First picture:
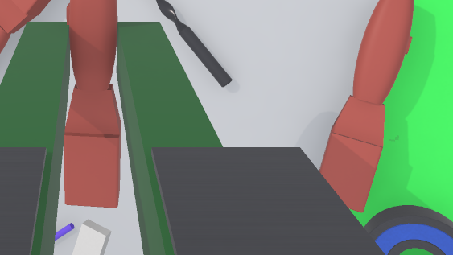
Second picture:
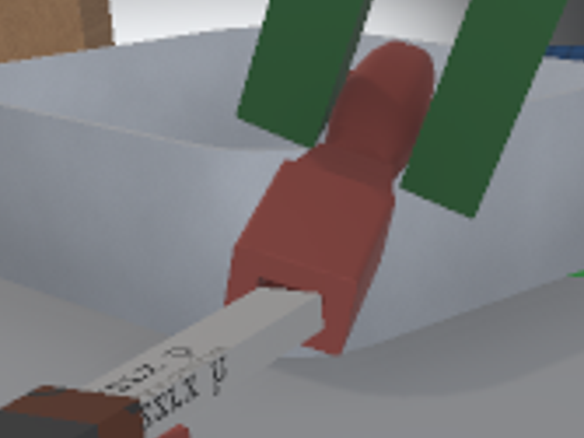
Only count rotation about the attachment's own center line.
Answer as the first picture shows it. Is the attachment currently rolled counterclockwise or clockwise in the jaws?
Clockwise
